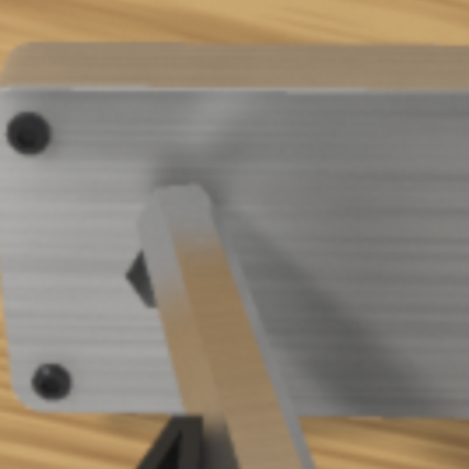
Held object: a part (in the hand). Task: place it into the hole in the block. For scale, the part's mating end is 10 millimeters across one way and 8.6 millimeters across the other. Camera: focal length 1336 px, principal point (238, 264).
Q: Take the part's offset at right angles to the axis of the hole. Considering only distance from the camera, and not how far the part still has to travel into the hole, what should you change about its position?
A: Move it farther from the camera
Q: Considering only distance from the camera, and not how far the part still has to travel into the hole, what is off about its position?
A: It is too close to the camera
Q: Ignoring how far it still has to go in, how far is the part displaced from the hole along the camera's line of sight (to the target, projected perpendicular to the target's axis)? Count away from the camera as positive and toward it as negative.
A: -10.4 mm
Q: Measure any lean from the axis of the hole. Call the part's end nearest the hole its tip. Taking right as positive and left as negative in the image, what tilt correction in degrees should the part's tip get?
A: 13°
